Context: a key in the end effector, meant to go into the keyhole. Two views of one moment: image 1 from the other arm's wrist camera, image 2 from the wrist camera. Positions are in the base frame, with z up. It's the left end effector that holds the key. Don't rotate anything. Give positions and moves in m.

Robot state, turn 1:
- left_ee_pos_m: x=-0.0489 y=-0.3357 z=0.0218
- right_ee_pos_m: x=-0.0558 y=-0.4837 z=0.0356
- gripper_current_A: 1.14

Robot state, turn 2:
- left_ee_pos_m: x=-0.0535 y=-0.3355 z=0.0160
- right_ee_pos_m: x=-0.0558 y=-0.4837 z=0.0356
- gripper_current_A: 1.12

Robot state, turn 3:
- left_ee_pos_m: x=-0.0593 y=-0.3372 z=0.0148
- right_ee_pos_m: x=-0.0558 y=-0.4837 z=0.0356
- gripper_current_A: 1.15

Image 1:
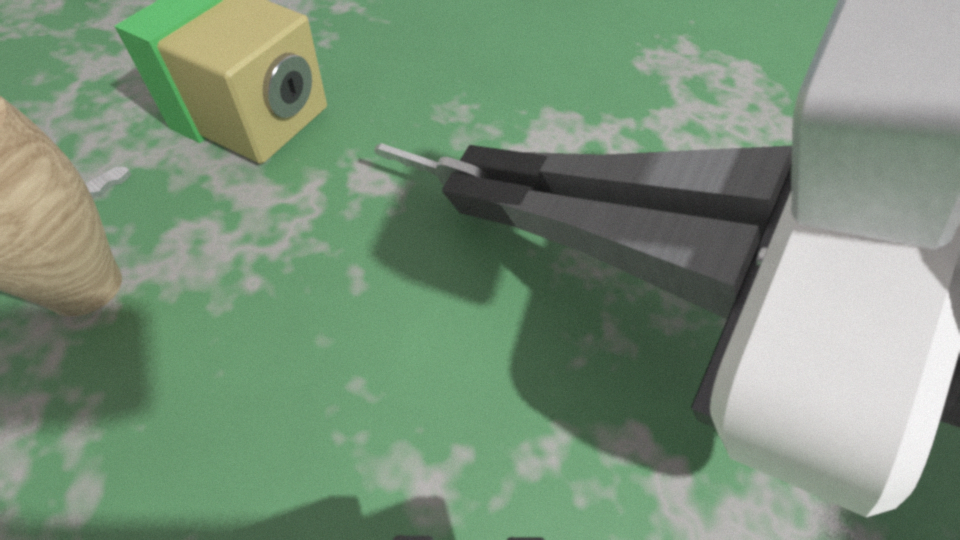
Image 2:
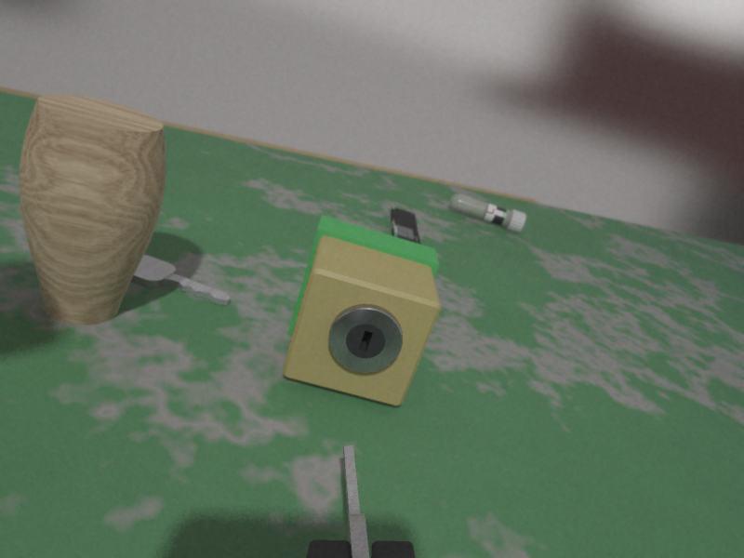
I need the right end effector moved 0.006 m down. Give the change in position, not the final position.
x=0.0000 y=0.0000 z=-0.0060
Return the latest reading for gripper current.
1.15 A
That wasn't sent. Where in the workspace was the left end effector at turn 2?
x=-0.0535 y=-0.3355 z=0.0160
